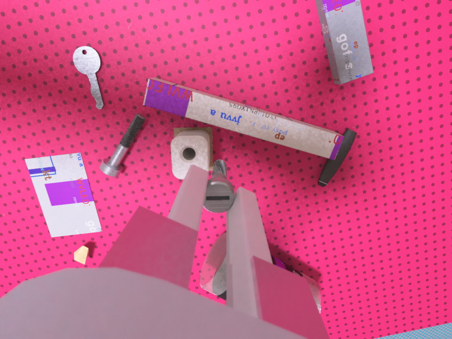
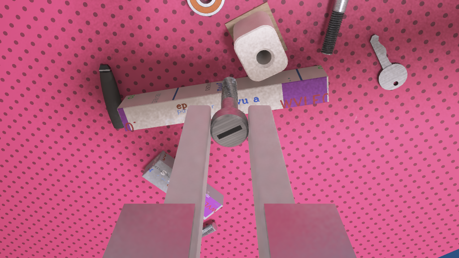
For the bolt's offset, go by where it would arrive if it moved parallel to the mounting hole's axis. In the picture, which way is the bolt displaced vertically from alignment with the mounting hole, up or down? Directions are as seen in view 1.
Down
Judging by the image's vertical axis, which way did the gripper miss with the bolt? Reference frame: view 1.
Down
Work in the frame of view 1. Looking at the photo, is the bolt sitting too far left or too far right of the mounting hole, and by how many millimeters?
Too far right, 26 mm
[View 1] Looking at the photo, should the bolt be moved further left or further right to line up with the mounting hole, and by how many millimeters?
Further left, 26 mm
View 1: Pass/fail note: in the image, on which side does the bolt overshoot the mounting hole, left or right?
Right
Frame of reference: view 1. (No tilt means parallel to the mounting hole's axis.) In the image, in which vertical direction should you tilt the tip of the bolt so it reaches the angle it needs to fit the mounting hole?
Down
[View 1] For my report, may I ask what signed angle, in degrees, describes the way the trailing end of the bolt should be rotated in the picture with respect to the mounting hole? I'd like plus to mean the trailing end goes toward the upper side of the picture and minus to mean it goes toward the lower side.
+3.2°
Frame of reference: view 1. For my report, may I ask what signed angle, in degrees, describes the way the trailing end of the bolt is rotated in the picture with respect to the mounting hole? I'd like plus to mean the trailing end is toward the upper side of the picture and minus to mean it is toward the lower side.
-3.2°
